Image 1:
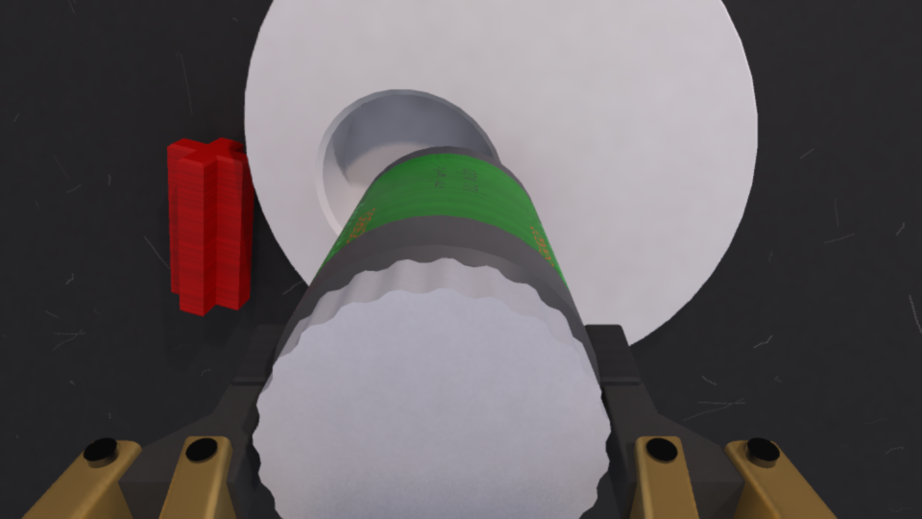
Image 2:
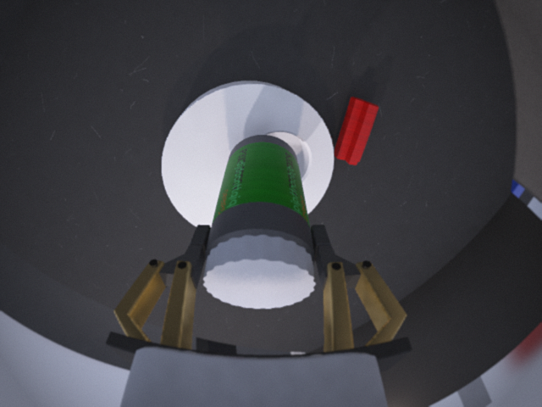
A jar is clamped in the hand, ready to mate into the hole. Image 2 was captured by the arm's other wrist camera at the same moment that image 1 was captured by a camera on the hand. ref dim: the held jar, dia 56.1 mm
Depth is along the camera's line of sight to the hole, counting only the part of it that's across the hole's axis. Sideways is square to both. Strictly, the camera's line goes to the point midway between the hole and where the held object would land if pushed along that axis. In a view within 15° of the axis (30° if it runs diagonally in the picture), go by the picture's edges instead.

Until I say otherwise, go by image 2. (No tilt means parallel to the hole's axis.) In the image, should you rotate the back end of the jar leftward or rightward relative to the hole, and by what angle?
Rightward, 12°
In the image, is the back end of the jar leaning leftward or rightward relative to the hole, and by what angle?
Leftward, 12°
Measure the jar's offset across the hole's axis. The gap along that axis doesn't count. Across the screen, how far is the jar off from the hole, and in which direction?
11.9 mm to the left
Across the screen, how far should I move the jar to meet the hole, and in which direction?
11.9 mm to the right
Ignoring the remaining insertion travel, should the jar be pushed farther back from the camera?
Yes.
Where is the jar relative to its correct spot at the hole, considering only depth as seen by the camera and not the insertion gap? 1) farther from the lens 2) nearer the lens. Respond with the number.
2
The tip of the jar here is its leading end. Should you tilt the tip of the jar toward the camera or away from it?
away
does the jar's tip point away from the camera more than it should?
no
